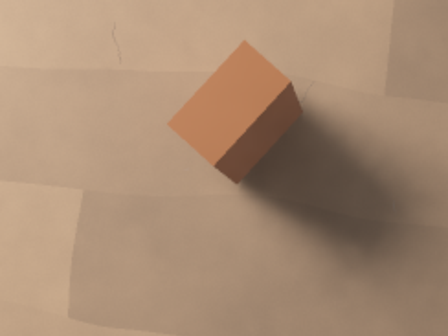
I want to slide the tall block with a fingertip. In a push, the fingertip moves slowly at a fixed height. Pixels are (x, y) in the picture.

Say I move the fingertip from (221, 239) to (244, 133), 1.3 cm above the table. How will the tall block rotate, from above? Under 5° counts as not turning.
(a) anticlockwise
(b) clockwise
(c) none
c
